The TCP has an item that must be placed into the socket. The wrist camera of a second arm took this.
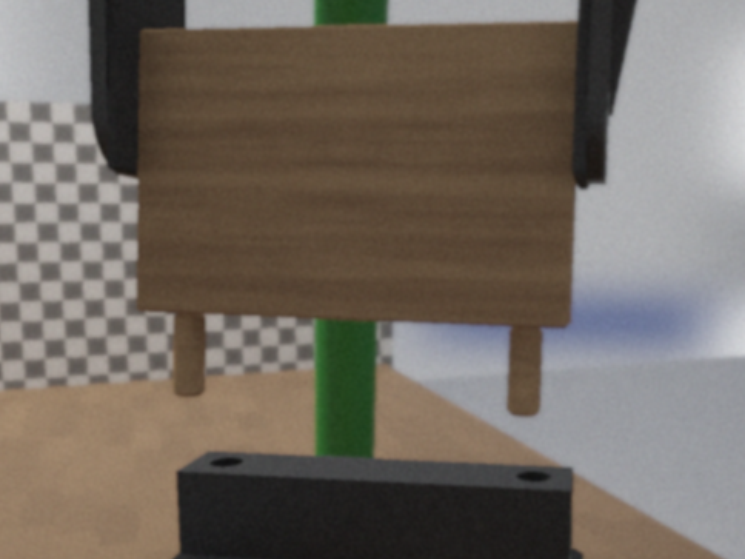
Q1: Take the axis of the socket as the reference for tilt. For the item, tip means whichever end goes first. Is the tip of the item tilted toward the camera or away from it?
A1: toward
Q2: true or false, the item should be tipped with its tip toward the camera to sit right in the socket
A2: false
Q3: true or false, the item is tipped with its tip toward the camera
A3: true
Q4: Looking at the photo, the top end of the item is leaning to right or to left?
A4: right
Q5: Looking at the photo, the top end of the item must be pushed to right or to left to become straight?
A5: left
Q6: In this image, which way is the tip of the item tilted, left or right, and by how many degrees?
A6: Left, 2.5 degrees
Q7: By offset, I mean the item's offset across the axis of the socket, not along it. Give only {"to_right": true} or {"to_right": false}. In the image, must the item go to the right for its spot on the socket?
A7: {"to_right": true}
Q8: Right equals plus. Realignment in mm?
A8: 3.2 mm
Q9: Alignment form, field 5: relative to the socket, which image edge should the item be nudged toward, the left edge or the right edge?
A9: Right edge
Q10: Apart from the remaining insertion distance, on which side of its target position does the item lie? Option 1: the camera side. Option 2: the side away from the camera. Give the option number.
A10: 1
